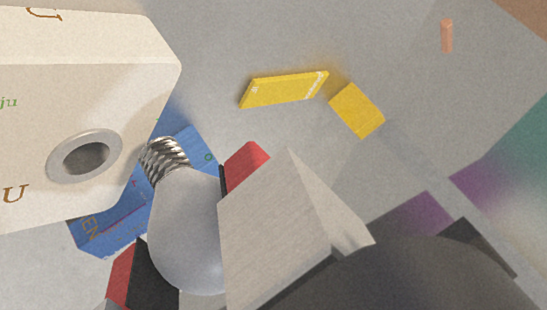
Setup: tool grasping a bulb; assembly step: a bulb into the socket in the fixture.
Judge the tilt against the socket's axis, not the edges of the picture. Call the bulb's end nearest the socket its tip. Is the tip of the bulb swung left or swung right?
It's swung right.

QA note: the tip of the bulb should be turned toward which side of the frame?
Left

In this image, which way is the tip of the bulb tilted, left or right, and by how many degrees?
Right, 2 degrees

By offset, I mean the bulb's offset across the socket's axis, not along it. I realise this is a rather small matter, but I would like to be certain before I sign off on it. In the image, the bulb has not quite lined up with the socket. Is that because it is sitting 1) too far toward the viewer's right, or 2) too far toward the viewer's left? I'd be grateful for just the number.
1

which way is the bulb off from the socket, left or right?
right

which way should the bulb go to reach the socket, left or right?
left

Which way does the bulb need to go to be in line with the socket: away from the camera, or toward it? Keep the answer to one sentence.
It needs to go toward the camera.

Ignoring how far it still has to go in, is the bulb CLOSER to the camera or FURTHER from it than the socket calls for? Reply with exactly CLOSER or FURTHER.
FURTHER

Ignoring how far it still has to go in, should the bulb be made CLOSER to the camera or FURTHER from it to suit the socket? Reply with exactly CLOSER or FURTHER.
CLOSER

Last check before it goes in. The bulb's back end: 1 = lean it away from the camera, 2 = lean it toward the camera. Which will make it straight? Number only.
1

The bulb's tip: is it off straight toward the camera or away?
Away, by 6°.

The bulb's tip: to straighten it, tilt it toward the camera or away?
Toward, by 6°.
